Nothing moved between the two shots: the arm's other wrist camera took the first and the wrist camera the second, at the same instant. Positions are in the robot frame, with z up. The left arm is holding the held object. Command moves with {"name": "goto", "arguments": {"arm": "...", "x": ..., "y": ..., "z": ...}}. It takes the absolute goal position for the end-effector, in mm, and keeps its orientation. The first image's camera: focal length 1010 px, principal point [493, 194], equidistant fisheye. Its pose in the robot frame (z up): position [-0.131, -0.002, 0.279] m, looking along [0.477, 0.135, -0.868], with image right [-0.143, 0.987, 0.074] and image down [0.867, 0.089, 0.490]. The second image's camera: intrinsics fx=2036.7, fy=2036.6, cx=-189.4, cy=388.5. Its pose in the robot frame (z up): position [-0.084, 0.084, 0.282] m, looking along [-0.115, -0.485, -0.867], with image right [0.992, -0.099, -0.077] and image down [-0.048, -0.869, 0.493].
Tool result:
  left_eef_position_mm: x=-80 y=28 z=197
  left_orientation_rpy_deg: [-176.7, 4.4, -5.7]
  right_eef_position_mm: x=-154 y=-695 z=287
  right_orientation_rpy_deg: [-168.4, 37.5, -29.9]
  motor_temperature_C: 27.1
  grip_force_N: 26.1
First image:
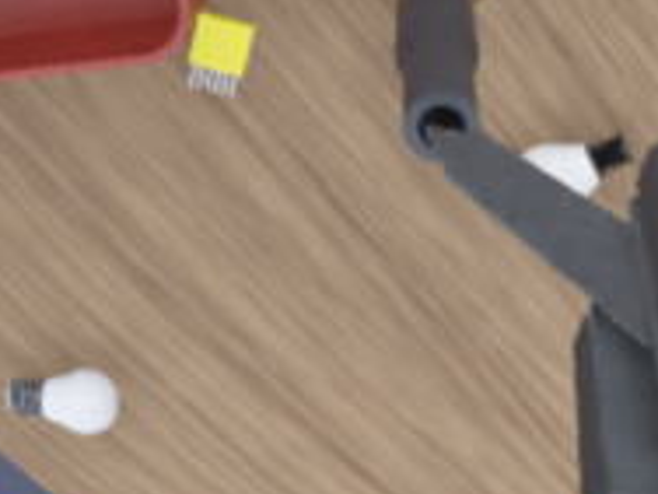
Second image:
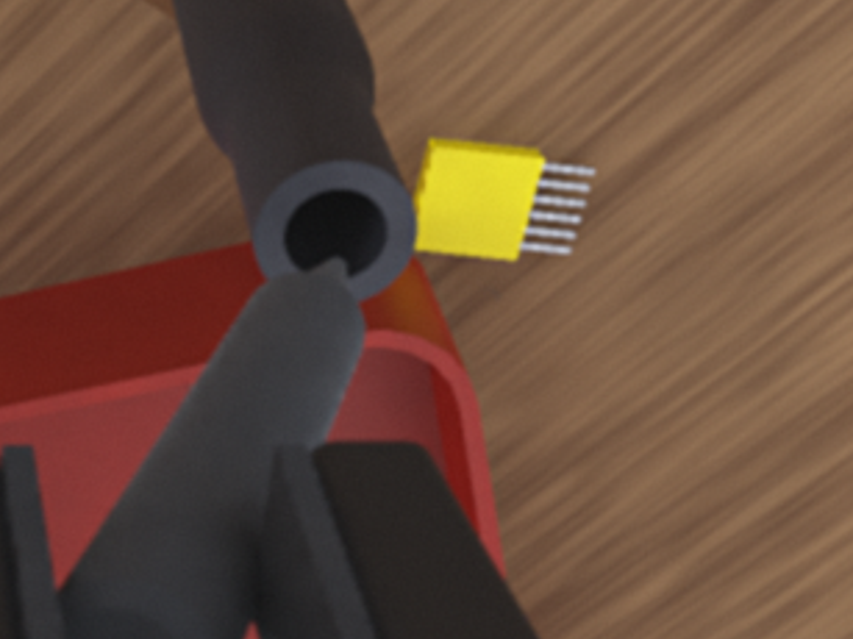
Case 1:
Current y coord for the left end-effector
28
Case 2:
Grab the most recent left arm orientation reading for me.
[-176.7, 4.4, -5.7]
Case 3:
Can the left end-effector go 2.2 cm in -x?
{"name": "goto", "arguments": {"arm": "left", "x": -102, "y": 28, "z": 197}}
